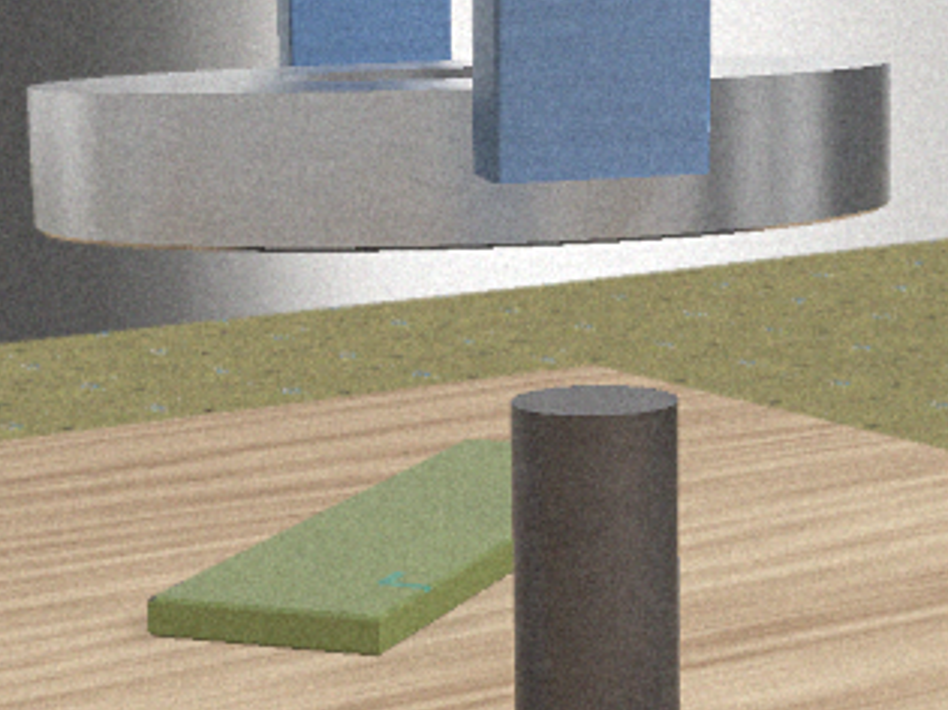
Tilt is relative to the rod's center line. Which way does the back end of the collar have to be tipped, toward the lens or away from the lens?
Toward the lens
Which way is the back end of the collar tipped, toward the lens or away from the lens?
Away from the lens
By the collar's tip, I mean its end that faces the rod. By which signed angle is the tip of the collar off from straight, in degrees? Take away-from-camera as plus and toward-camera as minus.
-2.5°
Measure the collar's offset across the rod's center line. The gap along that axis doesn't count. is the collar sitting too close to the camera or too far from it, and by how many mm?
too close to the camera, 2.2 mm
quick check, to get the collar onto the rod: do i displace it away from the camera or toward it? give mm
away from the camera, 2.2 mm
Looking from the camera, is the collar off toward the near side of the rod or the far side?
Near side
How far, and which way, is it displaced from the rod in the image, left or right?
8.8 mm left
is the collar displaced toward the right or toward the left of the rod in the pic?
toward the left
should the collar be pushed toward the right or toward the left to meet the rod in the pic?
toward the right
